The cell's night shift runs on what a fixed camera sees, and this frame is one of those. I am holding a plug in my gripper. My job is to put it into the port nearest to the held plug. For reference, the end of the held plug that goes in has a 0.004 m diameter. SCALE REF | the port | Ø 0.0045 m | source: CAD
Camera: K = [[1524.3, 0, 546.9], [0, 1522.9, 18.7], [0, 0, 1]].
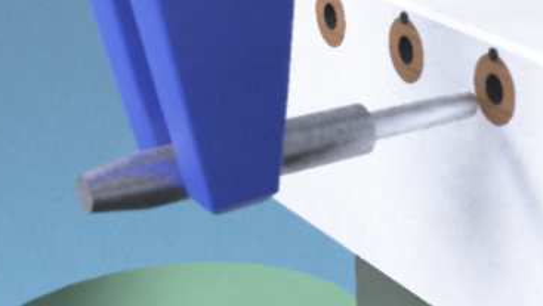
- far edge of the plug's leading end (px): (466, 103)
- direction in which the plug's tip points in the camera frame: [0.78, -0.16, 0.61]
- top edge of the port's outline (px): (491, 73)
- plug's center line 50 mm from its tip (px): (131, 183)

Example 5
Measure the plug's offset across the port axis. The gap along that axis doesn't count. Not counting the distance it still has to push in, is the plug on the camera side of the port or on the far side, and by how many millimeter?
On the far side, 3.1 mm.

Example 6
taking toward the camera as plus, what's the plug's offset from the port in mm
-3.1 mm
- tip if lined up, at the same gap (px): (481, 92)
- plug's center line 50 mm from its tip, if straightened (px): (123, 177)
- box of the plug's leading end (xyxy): [466, 92, 477, 112]
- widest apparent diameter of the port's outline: 33 px
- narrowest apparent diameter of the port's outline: 18 px
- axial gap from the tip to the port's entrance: 2.1 mm

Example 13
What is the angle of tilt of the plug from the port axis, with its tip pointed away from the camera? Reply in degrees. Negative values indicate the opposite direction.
3

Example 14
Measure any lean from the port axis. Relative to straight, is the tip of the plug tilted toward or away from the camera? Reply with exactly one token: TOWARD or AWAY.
AWAY
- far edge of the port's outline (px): (485, 91)
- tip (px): (471, 102)
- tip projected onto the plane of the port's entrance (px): (484, 99)
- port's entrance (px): (494, 89)

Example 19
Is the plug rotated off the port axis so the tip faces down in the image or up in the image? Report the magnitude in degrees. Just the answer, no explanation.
up, 1°
